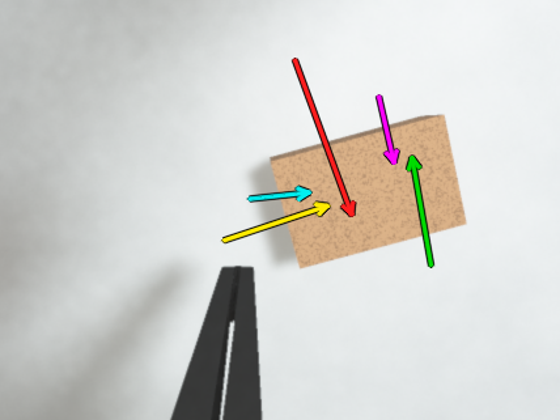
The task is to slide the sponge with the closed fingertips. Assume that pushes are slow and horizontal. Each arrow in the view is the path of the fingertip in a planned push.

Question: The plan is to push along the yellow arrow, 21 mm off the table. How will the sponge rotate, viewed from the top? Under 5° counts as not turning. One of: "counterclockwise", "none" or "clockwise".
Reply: none
